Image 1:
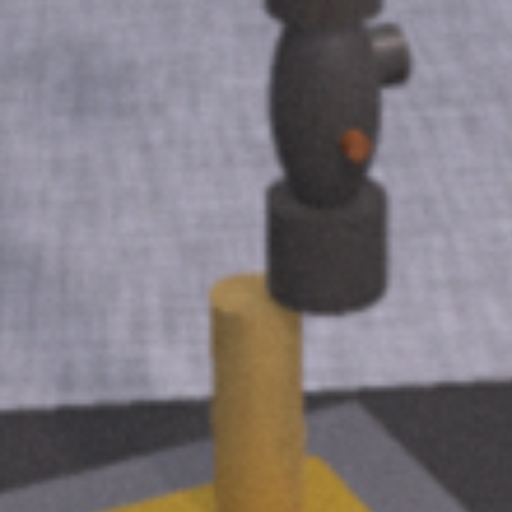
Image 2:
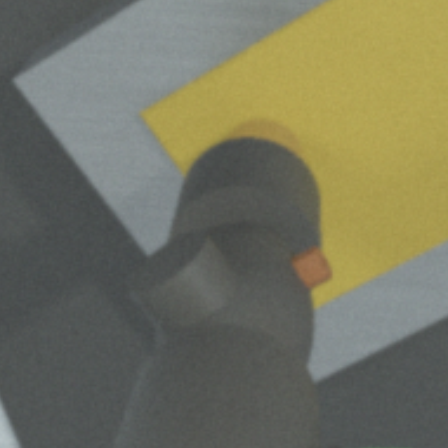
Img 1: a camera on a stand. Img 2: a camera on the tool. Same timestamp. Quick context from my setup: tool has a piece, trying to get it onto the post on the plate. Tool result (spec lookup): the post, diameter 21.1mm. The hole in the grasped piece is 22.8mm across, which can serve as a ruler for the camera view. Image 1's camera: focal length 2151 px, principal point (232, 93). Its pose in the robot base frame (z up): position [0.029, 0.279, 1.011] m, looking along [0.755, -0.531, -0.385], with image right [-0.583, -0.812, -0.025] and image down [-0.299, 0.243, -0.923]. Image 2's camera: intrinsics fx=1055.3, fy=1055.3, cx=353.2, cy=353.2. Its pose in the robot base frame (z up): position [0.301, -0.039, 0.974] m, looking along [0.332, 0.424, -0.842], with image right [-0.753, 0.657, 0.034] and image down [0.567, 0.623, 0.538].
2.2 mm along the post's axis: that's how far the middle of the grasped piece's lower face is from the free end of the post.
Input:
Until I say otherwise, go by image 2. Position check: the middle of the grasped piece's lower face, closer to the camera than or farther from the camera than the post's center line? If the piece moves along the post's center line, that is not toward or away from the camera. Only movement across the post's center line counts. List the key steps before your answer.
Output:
Image 2: leading end at (251, 202), post at (250, 271)
Image 1: leading end at (326, 288), post at (255, 293)
Let g be the gap along the axis, d the offset away from image 2's camera, and s the offset to the right in image 2
s ≈ -1.4 mm
In image 2 it looks -13.2 mm out along the axis: 0.47 g + 0.88 d + 0.01 s = -13.2
In image 1 it looks 0.8 mm out along the axis: 0.88 g + 0.11 d - 0.45 s = 0.8
Solving: g = 2.2 mm, d = -16.2 mm
So: closer

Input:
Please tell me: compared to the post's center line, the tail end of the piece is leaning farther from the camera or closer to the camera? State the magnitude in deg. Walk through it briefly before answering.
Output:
If it were straight, the piece would be seen about 25° from end-on
It's seen about 25° from end-on
Its tail end leans 25 - 25 = 0°
So: 0°

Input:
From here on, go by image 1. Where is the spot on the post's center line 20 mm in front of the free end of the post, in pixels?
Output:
(253, 213)

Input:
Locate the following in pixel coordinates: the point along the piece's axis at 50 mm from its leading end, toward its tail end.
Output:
(324, 81)

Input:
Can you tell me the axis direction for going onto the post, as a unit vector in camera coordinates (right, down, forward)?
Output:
[0.02, 0.92, 0.38]

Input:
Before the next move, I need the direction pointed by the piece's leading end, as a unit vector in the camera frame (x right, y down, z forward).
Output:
[0.02, 0.92, 0.38]

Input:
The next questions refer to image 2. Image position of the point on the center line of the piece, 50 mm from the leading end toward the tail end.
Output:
(234, 337)

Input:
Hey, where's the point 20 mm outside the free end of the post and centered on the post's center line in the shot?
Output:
(245, 321)

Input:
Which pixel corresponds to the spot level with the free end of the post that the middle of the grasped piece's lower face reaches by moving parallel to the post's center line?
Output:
(251, 198)

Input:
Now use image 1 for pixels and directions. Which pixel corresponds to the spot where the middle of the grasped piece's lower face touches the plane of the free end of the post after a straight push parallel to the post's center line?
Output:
(326, 297)
